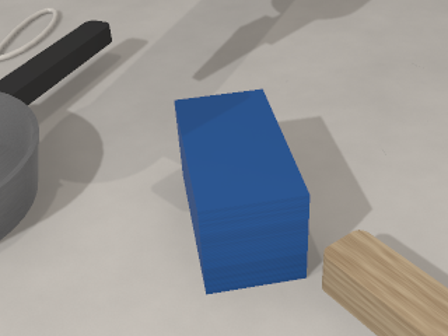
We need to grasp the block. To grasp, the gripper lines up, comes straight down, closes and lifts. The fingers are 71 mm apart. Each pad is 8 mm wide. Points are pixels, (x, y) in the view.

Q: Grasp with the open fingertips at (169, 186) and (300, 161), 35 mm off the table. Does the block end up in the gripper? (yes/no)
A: yes
